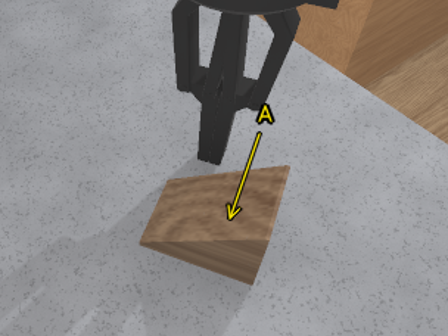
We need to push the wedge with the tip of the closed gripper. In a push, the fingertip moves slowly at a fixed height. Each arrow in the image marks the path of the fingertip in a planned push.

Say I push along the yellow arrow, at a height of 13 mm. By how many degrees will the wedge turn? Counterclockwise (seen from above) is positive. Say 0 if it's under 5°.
0
